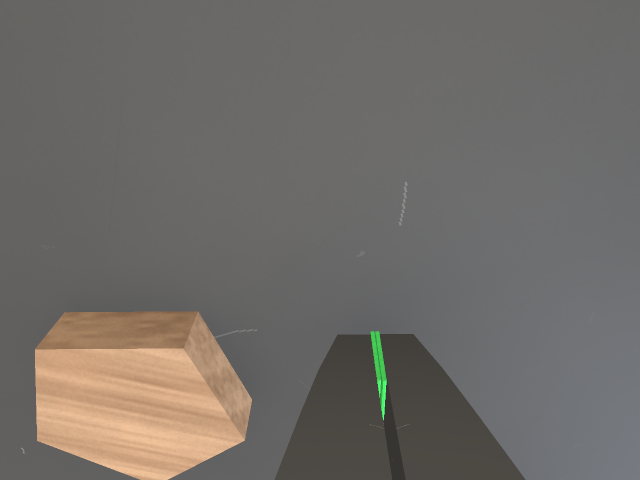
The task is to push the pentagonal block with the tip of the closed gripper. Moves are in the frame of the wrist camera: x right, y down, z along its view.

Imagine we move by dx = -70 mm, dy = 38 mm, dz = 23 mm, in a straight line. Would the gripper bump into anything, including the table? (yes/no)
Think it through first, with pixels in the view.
Path of the gripper's tip: [373, 350] to [125, 462]
Height above the table: 6 mm to 6 mm
After 28 mm, a finger hits the pentagonal block at [237, 432].
Answer: yes
